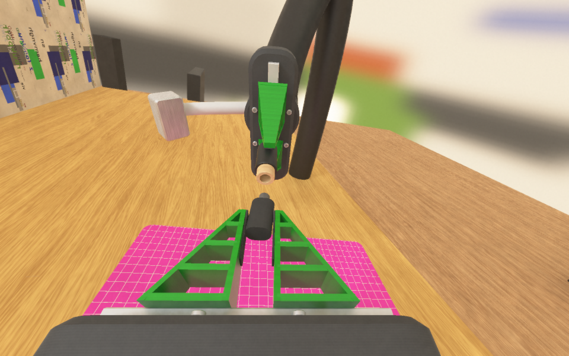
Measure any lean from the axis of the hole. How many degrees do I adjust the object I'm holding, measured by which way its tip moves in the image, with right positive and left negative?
-4°
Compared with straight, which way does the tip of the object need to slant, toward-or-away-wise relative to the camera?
Toward the camera
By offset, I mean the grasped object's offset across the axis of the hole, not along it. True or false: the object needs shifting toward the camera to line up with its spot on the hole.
True
